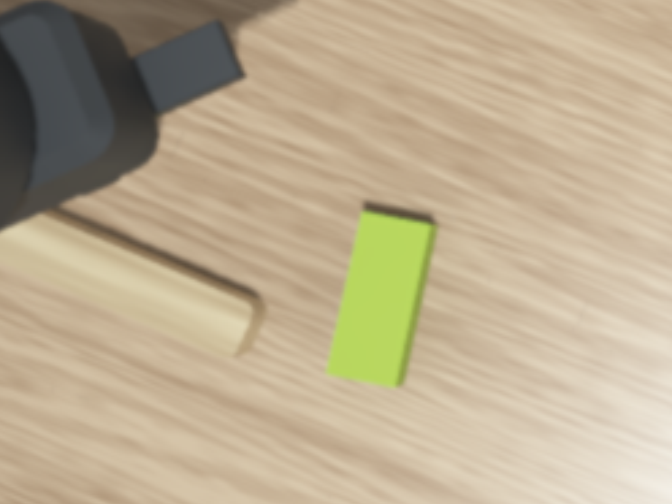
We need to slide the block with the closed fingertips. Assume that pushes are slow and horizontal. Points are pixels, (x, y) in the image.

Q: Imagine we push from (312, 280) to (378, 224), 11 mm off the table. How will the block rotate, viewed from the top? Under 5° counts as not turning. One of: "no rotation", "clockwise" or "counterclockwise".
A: clockwise
